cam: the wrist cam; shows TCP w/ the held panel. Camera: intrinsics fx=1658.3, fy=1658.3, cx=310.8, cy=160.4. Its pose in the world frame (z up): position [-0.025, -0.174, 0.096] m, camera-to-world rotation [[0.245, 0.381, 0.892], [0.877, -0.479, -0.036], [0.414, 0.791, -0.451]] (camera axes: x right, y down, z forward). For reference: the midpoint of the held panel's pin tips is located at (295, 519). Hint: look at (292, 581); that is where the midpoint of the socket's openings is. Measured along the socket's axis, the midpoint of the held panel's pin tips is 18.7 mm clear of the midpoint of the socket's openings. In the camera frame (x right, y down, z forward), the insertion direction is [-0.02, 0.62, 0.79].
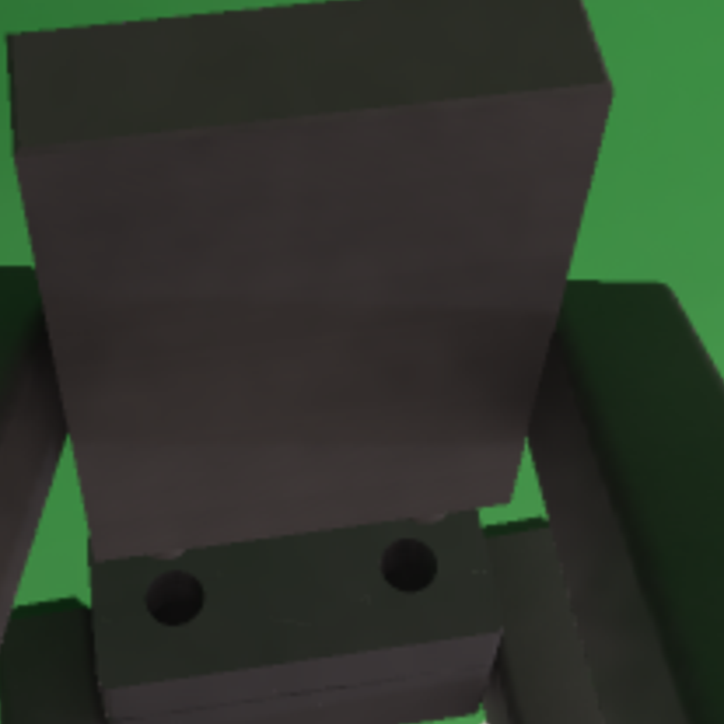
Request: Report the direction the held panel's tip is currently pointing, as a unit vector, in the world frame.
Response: [0.93, -0.34, 0.12]
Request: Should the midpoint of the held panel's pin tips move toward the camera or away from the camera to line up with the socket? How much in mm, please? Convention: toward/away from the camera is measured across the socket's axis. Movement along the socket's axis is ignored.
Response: 2.3 mm away
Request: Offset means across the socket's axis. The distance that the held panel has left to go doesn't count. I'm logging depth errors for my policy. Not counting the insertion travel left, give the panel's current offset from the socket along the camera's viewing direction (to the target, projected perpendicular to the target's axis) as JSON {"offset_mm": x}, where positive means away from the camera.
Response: {"offset_mm": -2.3}
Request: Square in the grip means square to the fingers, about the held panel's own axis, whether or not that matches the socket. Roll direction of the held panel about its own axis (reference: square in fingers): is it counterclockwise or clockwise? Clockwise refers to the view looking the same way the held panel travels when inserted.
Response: counterclockwise
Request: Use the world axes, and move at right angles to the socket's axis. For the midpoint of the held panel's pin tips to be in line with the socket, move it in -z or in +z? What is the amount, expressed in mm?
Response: 2.1 mm -z
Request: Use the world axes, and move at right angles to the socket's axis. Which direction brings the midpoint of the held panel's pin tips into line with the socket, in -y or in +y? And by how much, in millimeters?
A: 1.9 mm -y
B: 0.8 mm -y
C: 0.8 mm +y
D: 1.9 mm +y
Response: C
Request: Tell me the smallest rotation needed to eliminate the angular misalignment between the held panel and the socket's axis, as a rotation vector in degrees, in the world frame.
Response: [0, 0, 0]
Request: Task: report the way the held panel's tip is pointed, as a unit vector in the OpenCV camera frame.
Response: [-0.02, 0.61, 0.79]
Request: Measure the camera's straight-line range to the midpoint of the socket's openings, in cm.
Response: 17.3 cm
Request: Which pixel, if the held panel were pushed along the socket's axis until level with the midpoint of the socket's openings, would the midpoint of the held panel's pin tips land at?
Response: (293, 603)
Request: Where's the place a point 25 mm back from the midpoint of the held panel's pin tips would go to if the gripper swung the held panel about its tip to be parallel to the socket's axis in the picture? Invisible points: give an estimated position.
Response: (300, 379)
